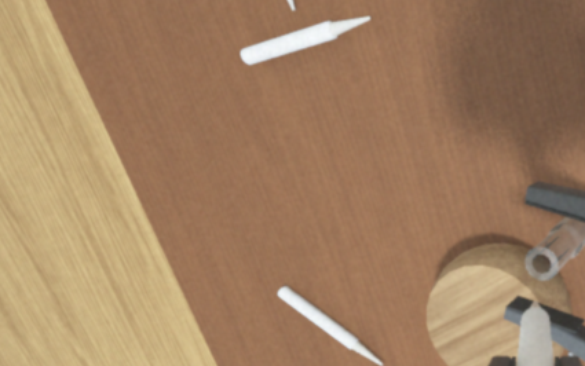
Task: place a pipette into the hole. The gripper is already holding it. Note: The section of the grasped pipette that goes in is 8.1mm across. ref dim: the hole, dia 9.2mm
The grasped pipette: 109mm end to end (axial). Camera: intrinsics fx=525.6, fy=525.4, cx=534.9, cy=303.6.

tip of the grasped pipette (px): [535, 302]
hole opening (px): [541, 263]
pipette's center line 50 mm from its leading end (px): [535, 336]
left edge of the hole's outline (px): [532, 262]
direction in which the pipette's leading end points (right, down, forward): [0.00, -0.23, 0.97]
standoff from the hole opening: 17.0 mm
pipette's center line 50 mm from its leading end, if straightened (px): [488, 356]
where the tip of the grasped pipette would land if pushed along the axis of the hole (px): [547, 288]
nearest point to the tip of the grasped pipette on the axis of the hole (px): [528, 276]
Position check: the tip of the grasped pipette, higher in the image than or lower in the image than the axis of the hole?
lower
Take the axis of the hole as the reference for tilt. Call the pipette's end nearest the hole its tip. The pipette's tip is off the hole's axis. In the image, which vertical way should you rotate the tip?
Up
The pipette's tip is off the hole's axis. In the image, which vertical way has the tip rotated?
Down
